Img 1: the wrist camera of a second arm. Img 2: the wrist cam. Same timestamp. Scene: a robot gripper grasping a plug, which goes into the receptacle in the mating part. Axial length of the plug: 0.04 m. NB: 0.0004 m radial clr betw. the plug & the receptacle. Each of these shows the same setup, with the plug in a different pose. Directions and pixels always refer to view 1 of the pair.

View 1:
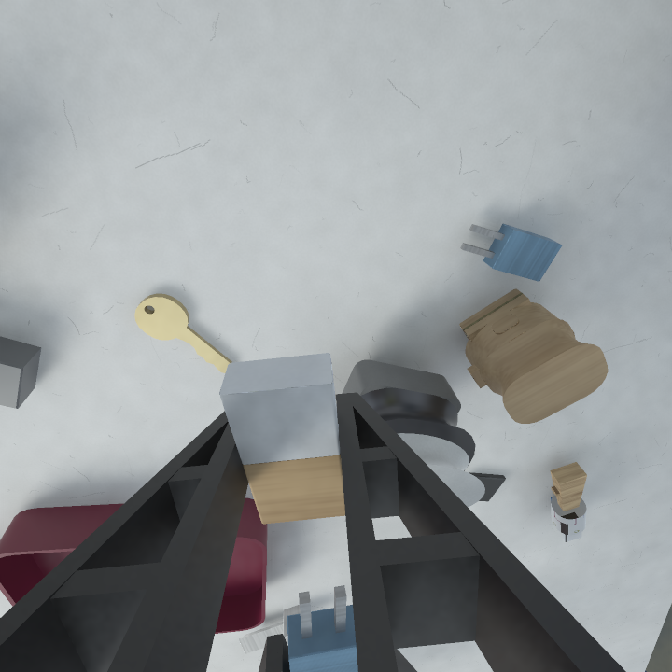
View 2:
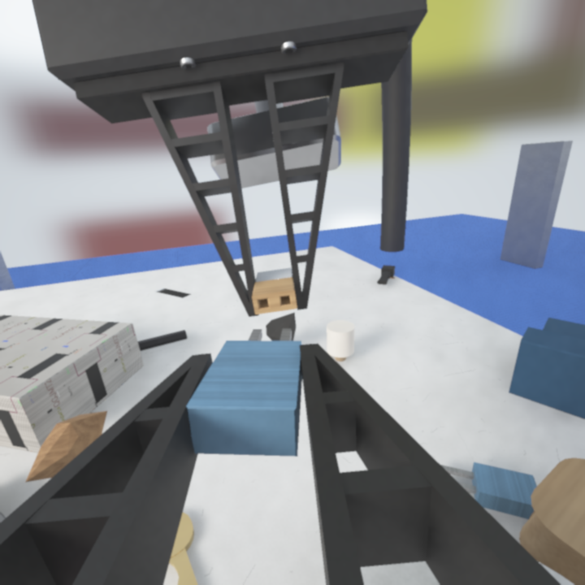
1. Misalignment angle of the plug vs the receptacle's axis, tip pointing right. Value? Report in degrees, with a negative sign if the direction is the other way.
6

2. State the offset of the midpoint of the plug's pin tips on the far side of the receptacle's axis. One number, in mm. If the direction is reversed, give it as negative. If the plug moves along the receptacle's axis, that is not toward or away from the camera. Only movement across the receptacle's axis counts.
-2.8

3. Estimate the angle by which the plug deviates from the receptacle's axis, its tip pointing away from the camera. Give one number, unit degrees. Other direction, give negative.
3

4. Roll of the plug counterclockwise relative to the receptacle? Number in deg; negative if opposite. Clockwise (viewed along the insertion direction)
-6
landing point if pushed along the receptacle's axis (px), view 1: x=305, y=515

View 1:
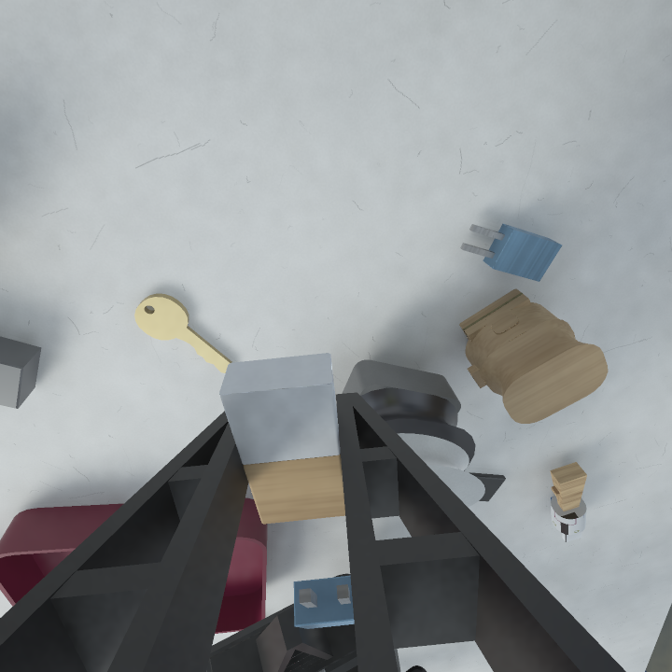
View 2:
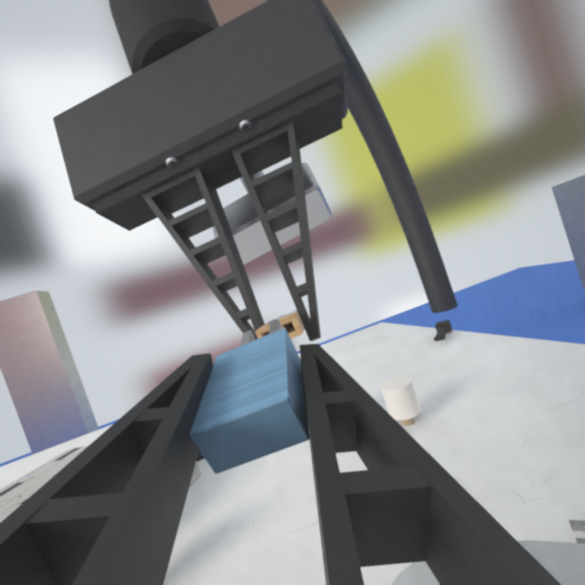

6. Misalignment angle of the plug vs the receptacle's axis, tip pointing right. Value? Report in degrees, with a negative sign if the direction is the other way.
-3

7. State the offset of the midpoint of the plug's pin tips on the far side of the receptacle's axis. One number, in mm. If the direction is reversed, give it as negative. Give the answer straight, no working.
-4.7

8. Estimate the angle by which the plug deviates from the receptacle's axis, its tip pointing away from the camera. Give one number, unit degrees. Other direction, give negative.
-18

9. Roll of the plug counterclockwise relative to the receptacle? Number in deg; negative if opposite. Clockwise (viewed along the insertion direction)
0
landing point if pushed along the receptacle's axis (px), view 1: x=309, y=524

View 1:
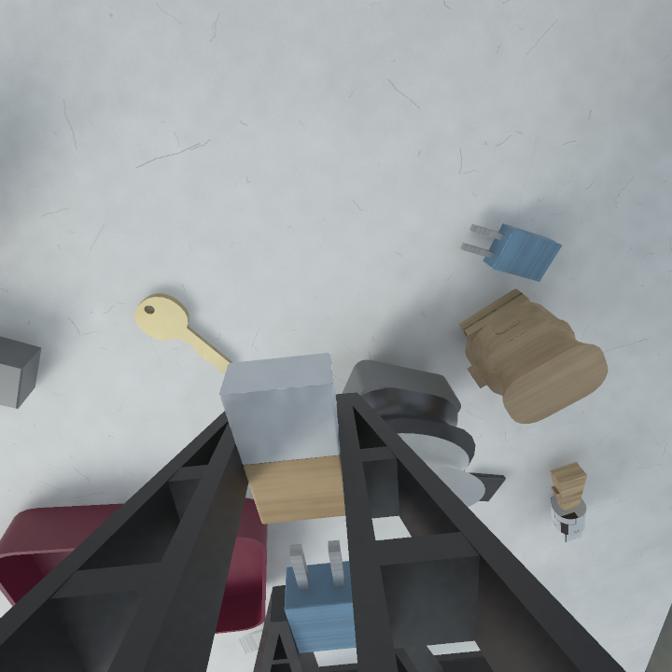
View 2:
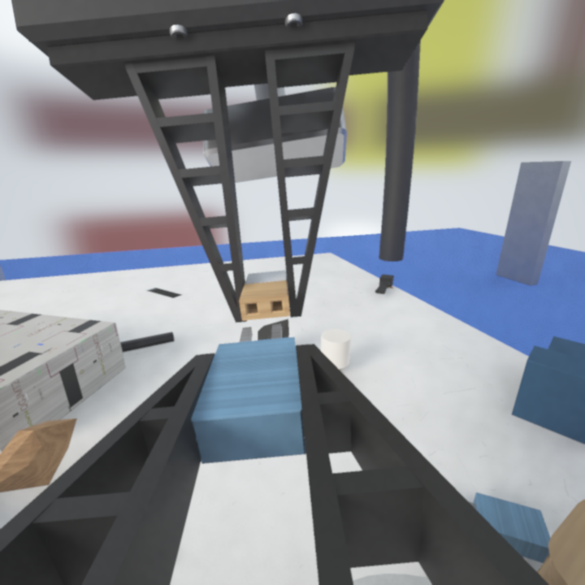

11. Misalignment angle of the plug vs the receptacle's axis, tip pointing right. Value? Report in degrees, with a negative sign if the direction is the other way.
0

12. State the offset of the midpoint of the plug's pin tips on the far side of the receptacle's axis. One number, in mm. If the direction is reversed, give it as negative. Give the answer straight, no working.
0.0

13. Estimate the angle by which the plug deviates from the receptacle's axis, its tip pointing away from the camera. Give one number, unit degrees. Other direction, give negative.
0

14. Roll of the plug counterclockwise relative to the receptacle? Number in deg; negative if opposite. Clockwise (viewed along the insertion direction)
0
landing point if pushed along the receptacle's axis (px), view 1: x=304, y=501

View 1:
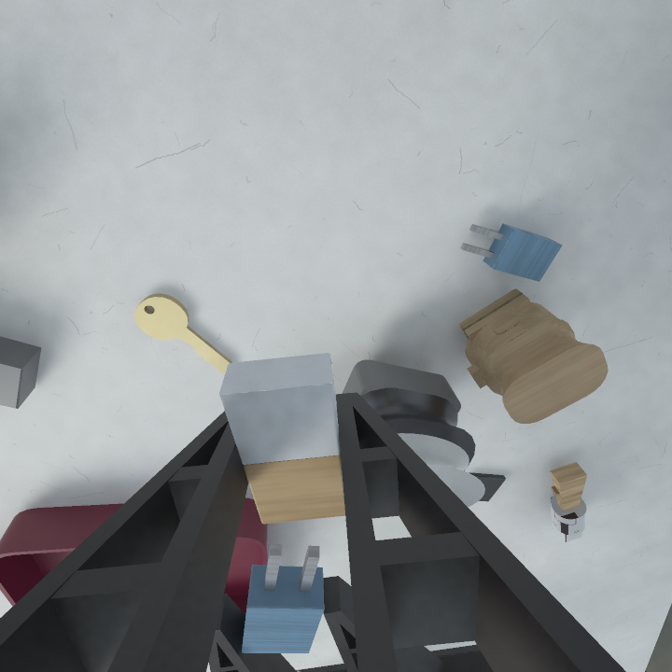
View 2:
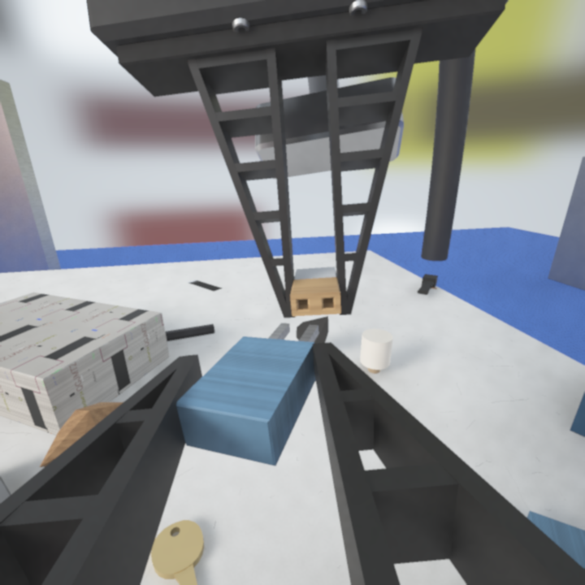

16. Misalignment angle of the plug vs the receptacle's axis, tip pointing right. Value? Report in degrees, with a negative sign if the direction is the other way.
15

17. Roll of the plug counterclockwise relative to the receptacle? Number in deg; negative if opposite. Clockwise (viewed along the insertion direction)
0
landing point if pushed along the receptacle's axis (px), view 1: x=282, y=502
